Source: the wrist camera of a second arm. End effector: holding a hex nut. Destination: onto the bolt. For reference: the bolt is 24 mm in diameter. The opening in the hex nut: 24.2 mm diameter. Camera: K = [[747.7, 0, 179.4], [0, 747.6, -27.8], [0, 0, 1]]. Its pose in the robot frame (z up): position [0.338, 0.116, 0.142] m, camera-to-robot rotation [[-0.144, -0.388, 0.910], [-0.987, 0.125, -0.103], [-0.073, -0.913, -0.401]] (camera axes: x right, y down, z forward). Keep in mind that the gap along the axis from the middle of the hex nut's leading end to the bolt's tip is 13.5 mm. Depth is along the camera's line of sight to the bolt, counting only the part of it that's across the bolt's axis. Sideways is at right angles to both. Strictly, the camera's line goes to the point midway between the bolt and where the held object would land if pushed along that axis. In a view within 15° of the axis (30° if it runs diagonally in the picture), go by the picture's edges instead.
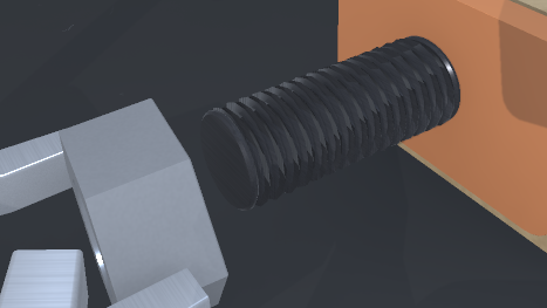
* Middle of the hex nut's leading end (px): (185, 199)
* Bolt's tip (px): (224, 161)
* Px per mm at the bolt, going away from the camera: 1.7
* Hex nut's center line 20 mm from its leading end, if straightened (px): (96, 237)
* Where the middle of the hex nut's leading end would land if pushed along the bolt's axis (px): (240, 176)
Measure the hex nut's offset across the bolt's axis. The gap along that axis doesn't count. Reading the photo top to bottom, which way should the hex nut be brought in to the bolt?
Toward the top
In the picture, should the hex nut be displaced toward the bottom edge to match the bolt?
No
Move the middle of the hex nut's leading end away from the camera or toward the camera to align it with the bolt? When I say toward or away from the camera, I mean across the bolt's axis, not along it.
Away
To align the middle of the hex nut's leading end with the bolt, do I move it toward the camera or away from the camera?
Away
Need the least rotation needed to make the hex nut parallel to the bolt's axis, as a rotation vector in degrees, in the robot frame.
[5, 2, 7]
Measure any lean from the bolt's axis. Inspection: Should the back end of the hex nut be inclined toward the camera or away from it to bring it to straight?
The back end should be inclined 9° toward the camera.
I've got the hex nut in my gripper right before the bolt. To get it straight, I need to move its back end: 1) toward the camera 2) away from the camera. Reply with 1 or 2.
1
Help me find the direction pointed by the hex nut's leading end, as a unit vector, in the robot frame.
[0.21, -0.97, 0.10]
